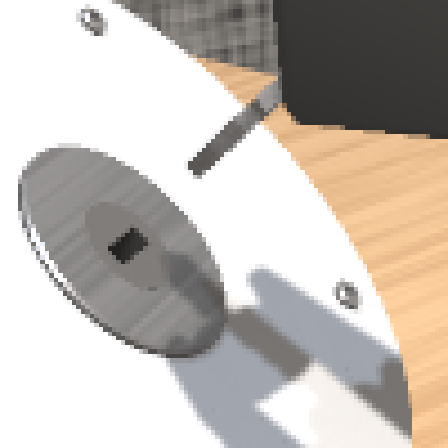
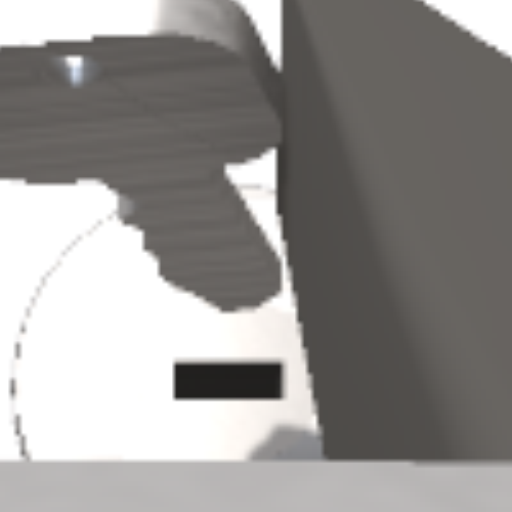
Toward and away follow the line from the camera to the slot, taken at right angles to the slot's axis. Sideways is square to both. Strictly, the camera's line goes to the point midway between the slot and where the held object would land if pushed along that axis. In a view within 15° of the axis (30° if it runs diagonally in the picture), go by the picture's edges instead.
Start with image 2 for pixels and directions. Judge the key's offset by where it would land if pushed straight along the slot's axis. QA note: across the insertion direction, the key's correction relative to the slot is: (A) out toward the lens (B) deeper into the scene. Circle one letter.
A

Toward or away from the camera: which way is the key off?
Away from the camera

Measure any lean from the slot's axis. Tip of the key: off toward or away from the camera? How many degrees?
Away, 4°

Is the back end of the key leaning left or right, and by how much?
Left, 16°

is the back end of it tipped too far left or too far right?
left

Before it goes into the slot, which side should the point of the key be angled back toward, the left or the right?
It should be angled back toward the left.
